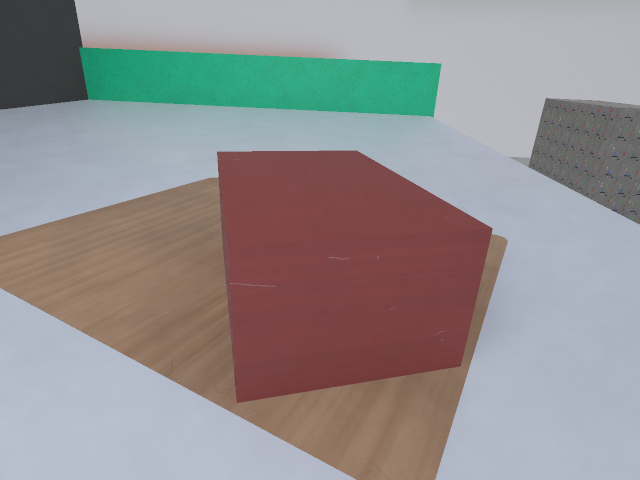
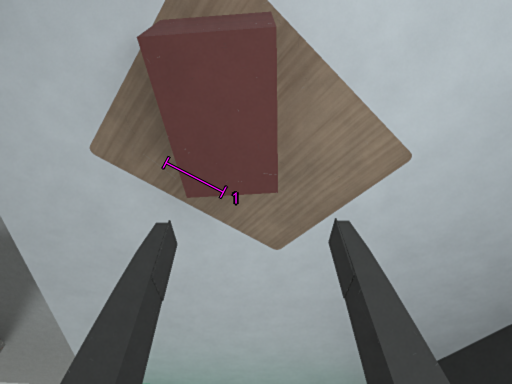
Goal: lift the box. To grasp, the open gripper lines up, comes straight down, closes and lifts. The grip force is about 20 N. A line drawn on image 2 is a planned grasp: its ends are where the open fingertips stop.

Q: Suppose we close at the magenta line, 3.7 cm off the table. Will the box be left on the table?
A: Yes
